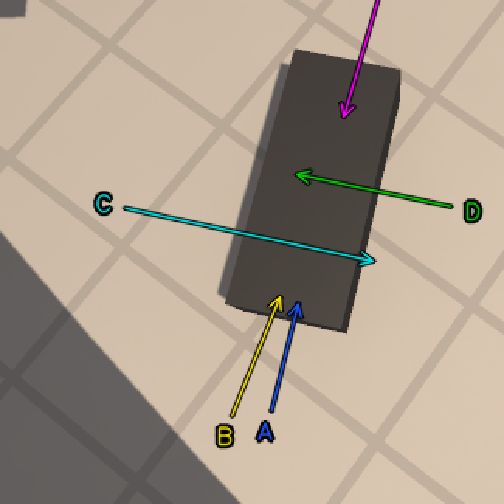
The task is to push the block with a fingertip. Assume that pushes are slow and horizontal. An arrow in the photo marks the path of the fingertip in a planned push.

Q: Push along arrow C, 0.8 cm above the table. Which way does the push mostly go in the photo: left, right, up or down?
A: right

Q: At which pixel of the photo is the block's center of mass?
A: [320, 192]

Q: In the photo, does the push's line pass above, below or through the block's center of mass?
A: Below it

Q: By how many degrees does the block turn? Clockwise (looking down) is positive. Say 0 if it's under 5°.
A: -52
